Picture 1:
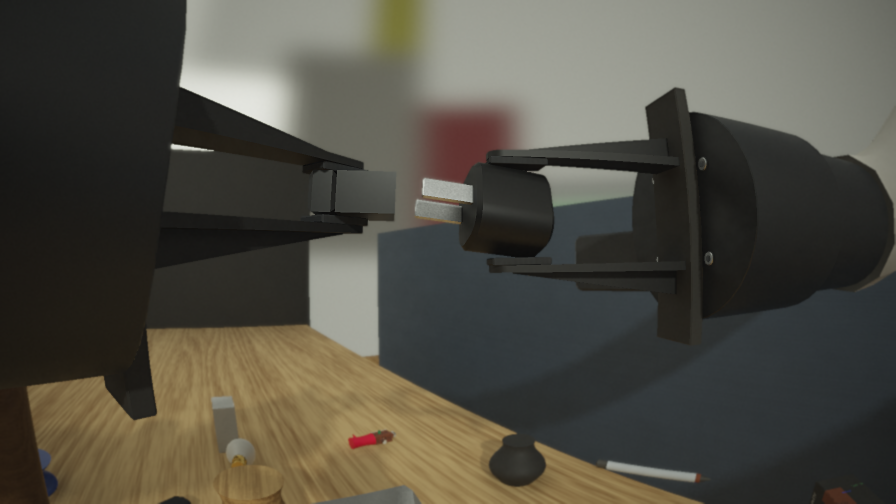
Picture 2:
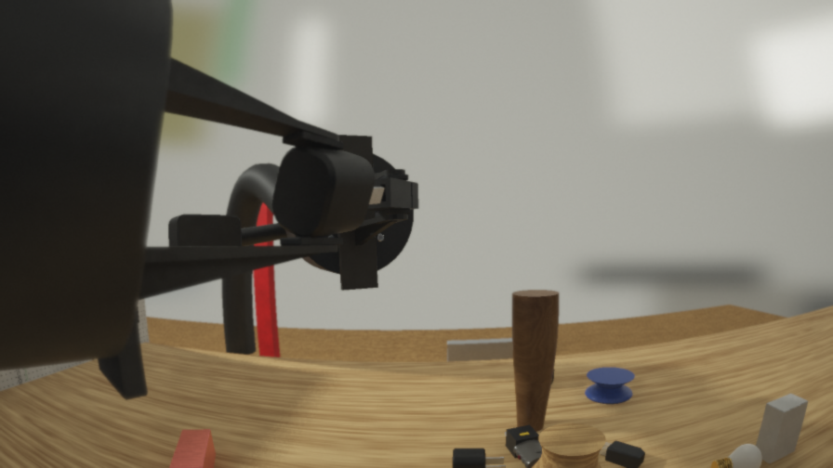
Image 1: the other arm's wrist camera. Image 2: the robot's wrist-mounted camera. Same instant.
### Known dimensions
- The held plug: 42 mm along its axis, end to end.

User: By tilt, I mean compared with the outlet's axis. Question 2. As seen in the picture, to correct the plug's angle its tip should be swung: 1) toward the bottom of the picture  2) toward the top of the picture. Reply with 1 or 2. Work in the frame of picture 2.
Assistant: 1

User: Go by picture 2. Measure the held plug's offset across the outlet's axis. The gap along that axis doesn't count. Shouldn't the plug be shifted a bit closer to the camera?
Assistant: No

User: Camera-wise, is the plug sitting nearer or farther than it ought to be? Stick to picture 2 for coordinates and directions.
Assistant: nearer

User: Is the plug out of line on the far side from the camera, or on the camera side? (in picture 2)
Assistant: On the camera side, 4 mm.

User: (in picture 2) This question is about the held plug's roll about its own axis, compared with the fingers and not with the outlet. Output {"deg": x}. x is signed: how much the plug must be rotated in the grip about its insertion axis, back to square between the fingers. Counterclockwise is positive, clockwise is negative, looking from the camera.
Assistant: {"deg": 23}

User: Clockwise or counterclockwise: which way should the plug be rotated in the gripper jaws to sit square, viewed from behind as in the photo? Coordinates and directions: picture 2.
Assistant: Counterclockwise

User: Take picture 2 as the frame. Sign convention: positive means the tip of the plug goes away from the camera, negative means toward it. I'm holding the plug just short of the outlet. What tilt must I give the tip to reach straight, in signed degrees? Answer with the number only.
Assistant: -5

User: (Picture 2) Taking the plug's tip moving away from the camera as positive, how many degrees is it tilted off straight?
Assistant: 5°

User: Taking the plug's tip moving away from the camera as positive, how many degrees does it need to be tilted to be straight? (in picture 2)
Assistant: -5°

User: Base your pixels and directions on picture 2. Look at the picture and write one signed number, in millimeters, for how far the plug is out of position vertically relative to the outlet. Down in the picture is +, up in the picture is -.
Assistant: -2 mm

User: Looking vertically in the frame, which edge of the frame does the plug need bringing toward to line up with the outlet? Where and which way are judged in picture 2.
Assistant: The bottom edge

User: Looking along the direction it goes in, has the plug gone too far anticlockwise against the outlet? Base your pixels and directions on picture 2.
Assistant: No

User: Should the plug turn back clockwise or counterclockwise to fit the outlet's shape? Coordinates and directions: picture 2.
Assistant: counterclockwise

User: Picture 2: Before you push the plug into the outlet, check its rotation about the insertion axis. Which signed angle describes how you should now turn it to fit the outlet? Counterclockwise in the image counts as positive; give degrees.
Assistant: +23°
